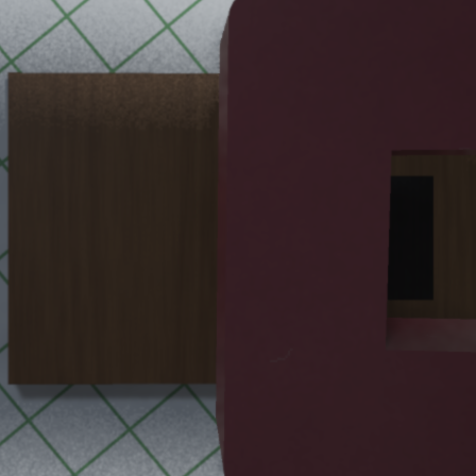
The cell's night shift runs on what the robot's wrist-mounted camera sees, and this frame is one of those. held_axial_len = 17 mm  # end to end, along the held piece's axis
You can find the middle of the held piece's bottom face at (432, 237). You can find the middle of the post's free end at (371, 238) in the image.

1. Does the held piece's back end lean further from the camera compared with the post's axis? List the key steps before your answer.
If it were straight, the held piece would be seen about 26° from end-on
It's seen about 19° from end-on
Its back end leans 26 - 19 = 7° nearer to the camera, so its leading end points further from the camera
Answer: No

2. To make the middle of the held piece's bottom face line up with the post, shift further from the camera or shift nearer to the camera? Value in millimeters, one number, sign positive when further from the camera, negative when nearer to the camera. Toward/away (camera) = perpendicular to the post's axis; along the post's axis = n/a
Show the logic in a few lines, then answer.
Leading end at (432, 237), post at (371, 238)
Gap along the axis ≈ 24.4 mm
Pushed straight on, it lands at (356, 237)
Its miss has a component of 14.7 px nearer to the camera
Scale that way ≈ 6.29 px/mm
Offset = 14.7 / 6.29 = 2.3 mm
Answer: 2.3

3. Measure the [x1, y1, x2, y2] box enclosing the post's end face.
[309, 175, 433, 300]

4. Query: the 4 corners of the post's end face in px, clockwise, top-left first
(309, 175), (433, 175), (433, 300), (309, 300)

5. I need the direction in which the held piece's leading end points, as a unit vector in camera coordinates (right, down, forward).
[0.12, -0.08, 0.99]

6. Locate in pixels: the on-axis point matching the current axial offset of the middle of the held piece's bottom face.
(451, 238)
